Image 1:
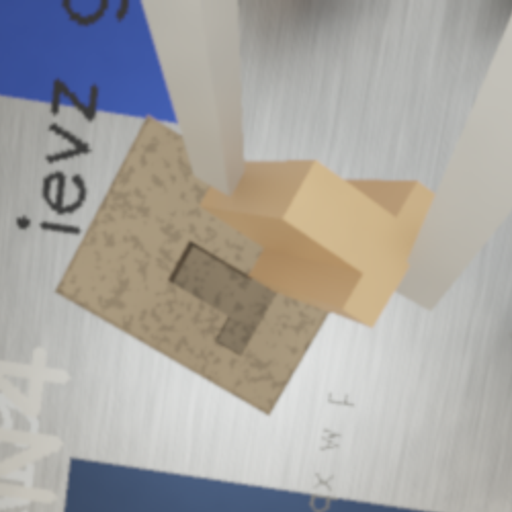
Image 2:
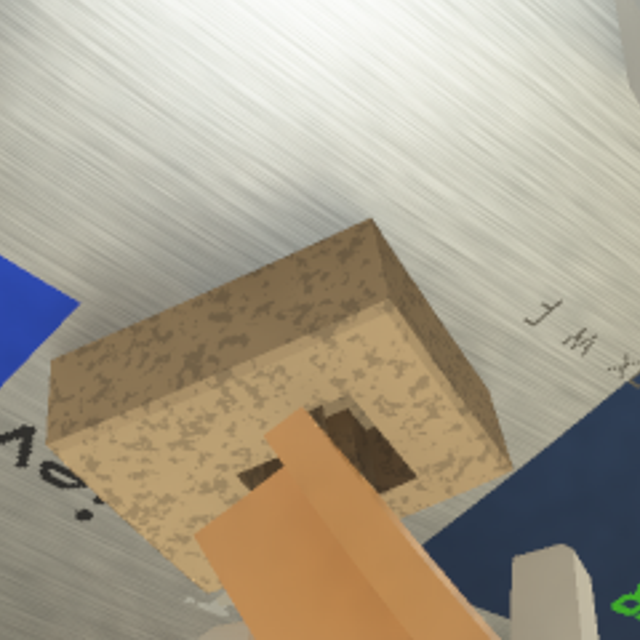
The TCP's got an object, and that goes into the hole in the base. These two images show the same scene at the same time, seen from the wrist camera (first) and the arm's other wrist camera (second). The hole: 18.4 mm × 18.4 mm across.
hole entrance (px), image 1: (222, 286)
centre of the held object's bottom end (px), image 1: (257, 214)
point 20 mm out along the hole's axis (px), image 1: (218, 279)
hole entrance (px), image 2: (317, 465)
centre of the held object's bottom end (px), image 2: (278, 504)
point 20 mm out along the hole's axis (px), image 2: (340, 599)
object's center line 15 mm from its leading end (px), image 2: (339, 592)
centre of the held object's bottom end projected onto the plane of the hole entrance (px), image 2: (266, 408)
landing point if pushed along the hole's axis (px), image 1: (256, 225)
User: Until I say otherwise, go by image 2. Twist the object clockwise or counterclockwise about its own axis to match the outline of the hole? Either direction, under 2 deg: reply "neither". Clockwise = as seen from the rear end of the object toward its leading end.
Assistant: neither
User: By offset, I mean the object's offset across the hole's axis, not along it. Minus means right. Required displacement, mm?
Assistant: -5 mm
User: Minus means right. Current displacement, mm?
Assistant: 5 mm
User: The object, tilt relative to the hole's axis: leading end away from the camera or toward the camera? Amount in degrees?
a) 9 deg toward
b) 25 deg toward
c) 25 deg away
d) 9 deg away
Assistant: d
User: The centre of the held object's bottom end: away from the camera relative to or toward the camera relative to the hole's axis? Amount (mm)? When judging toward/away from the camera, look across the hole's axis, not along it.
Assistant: 11 mm toward
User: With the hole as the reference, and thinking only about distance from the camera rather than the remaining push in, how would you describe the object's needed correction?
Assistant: Further from the camera
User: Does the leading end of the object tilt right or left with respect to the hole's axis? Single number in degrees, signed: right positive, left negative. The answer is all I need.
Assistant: -19
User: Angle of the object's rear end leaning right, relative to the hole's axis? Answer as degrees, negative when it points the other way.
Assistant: 19
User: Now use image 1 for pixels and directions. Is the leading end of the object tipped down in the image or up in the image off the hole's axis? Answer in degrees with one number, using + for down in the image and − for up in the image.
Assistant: -10
